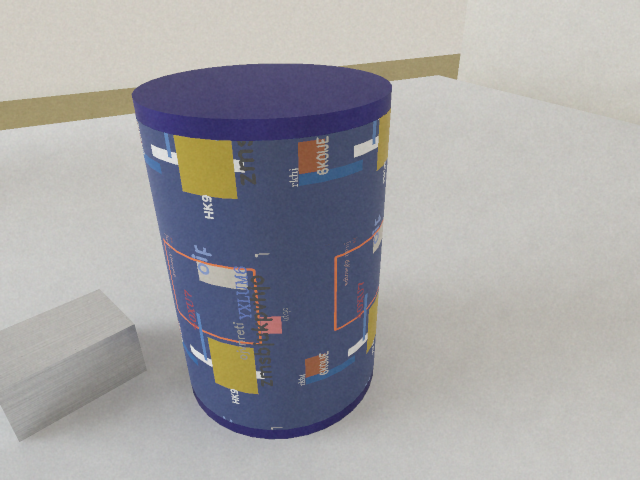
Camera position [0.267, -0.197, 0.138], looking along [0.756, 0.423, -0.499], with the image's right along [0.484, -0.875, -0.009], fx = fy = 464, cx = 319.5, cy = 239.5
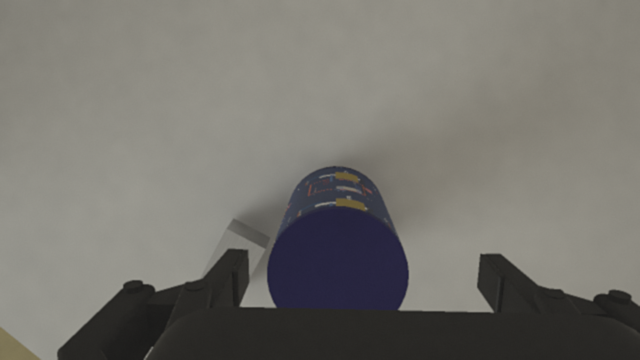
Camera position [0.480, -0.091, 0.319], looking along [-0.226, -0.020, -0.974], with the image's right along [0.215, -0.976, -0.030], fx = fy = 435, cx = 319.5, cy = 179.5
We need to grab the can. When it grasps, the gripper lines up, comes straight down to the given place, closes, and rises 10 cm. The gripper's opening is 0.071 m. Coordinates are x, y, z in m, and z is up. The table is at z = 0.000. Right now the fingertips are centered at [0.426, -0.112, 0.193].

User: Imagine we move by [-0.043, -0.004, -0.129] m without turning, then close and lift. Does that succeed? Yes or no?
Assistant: No
